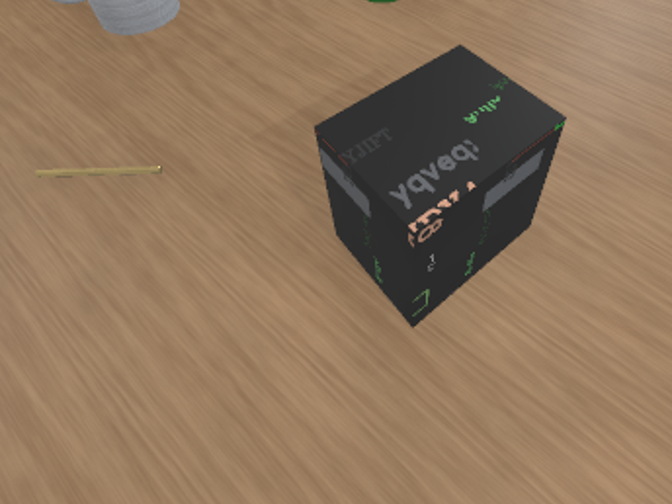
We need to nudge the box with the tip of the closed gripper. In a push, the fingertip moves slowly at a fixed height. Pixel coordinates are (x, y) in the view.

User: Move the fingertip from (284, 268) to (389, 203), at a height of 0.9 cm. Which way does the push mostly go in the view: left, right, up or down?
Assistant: right

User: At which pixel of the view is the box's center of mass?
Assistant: (437, 183)

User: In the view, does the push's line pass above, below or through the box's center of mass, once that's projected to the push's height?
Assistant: Above it

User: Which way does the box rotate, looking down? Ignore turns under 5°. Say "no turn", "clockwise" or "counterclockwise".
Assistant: clockwise
